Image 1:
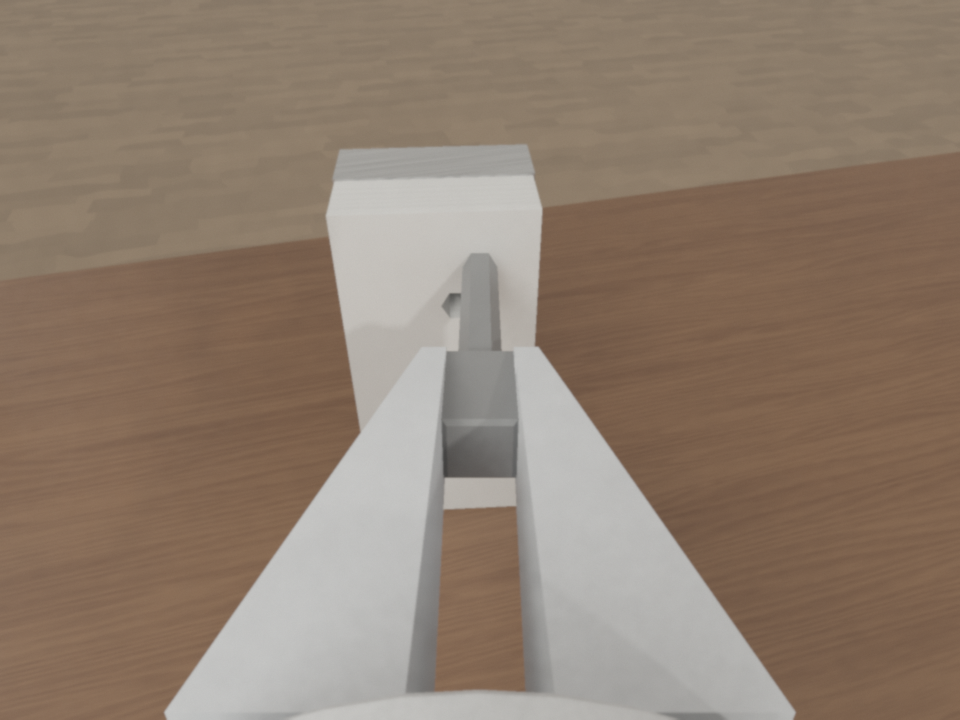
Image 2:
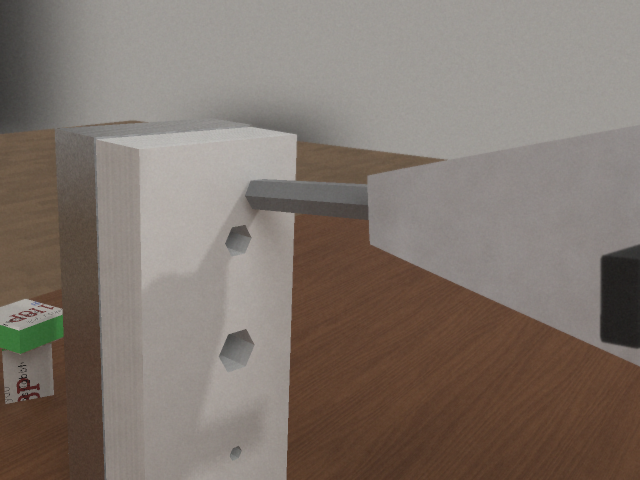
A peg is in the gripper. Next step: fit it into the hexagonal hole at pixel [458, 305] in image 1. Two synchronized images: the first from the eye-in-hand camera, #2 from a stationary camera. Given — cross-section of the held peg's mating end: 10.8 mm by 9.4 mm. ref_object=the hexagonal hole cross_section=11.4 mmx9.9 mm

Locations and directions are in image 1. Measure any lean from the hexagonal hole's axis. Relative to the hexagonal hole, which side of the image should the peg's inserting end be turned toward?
Left
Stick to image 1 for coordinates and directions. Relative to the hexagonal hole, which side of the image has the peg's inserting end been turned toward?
Right
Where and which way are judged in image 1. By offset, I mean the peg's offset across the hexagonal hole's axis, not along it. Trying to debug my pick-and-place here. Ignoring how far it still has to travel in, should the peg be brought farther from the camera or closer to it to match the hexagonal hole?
Farther
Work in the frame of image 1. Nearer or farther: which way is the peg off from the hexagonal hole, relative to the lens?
Nearer
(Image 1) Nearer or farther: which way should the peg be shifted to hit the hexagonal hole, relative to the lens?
Farther
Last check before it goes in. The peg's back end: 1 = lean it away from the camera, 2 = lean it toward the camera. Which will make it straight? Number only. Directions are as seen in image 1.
1
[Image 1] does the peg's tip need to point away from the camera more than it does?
no
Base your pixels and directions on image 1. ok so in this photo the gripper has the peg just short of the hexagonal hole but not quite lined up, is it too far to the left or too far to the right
too far to the right
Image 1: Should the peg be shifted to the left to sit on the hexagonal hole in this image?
Yes
